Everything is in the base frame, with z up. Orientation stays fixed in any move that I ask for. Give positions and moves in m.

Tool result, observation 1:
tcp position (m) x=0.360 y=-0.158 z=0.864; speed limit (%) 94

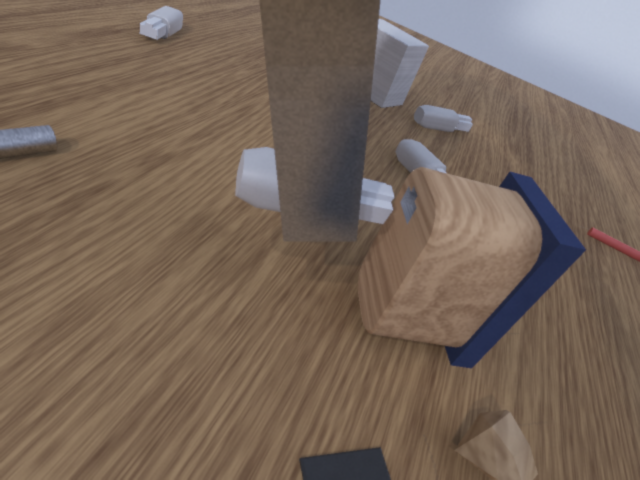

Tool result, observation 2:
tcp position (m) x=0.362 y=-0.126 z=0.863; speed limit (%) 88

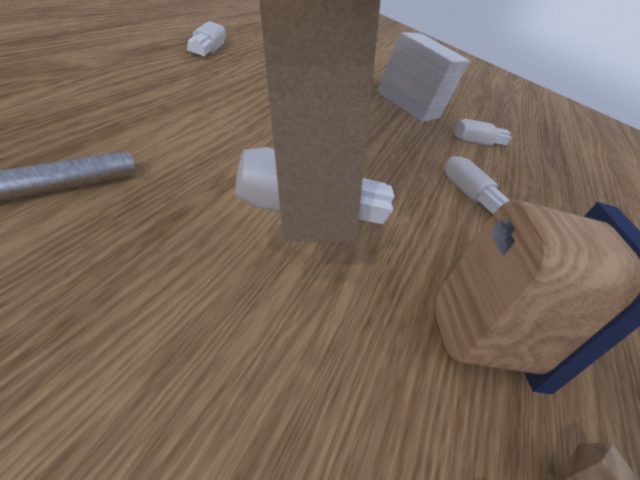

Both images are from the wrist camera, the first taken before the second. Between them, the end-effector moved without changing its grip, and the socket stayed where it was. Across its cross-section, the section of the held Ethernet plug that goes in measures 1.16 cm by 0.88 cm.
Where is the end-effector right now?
x=0.362 y=-0.126 z=0.863
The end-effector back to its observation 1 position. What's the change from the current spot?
x=-0.002 y=-0.032 z=0.001
